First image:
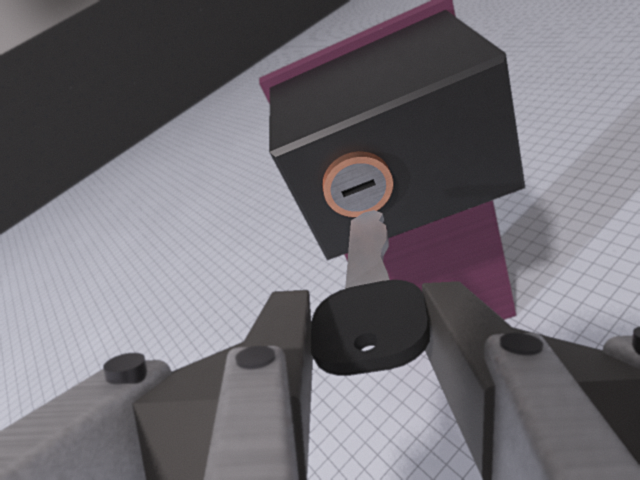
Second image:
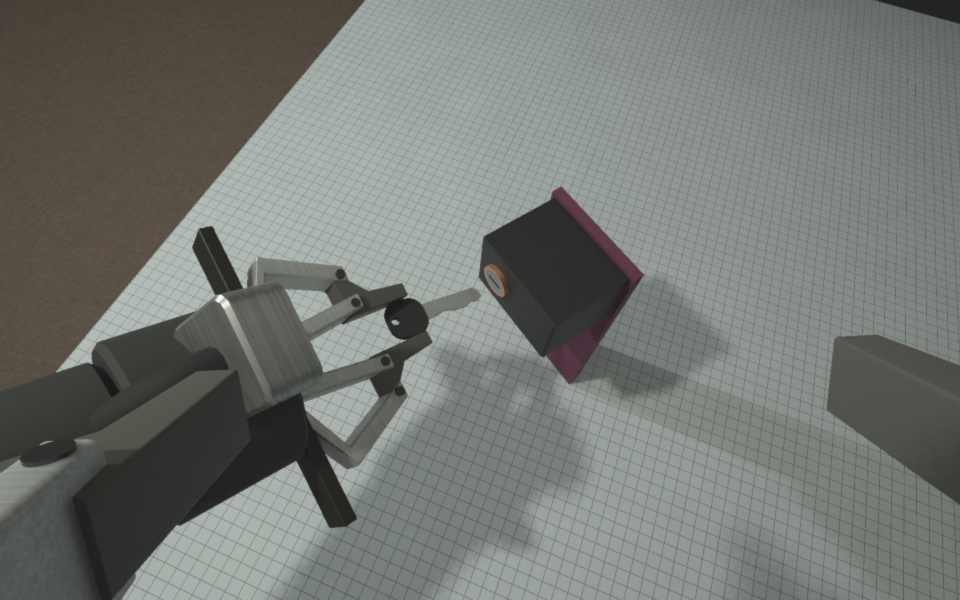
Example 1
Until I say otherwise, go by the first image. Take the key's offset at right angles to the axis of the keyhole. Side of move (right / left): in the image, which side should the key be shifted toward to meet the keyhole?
Left

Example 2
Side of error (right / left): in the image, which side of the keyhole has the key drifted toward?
Right

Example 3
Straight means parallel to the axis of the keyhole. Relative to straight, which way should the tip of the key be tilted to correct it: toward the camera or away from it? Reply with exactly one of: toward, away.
toward

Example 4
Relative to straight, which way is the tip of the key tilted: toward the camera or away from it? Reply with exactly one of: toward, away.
away

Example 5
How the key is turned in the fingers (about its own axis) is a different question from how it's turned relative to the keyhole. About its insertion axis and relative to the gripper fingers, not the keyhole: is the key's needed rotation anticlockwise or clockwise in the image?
clockwise

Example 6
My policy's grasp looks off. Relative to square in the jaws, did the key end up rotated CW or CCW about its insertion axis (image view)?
CCW

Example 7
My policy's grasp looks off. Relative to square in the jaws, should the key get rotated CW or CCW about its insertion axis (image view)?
CW

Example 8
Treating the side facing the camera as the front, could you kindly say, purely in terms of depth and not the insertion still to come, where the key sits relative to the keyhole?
Behind it

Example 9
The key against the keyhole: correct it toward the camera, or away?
toward the camera

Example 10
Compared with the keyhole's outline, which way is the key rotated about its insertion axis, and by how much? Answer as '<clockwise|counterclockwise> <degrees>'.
clockwise 4.9

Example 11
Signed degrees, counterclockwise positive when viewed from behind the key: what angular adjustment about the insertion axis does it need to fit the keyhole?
+4.9

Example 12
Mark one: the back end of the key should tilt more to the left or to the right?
right

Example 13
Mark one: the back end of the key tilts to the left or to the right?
left
